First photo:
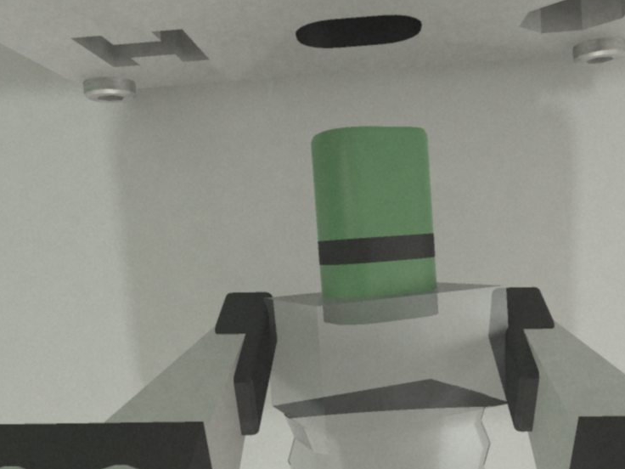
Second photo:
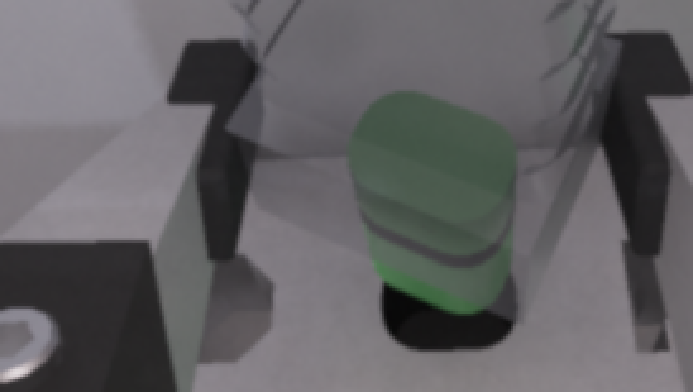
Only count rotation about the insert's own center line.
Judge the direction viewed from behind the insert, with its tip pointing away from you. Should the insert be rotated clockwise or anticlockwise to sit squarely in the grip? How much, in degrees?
Anticlockwise, 26.3°
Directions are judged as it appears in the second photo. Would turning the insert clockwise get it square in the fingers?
No
